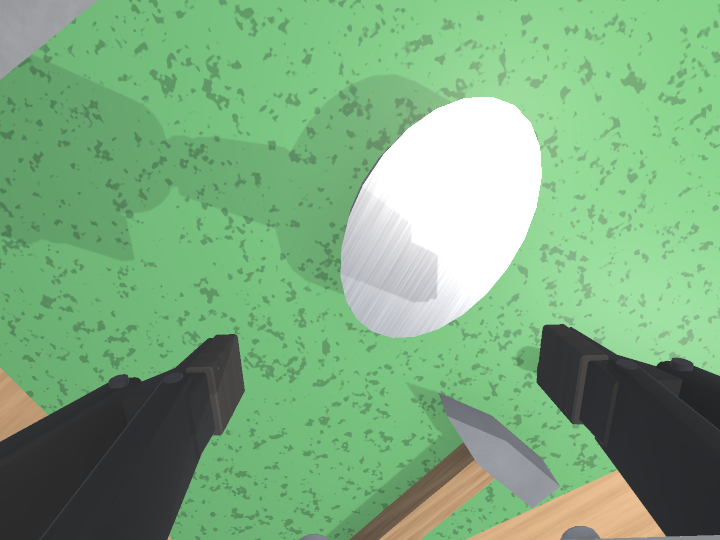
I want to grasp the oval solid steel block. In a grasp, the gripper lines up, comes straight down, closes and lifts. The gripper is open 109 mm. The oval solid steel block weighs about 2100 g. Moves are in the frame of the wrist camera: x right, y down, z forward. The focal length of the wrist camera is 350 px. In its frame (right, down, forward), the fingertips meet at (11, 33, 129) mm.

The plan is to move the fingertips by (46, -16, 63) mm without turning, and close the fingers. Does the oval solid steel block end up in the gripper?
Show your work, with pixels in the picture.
Open fingertips: (364, 302) and (563, 296)
Their height above the table: 15 mm
Way in: a finger hits the oval solid steel block at (348, 296).
Answer: No

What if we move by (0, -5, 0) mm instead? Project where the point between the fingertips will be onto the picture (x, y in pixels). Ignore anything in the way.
(390, 346)

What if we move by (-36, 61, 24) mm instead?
(303, 484)

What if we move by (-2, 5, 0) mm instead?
(384, 373)

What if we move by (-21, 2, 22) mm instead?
(336, 349)
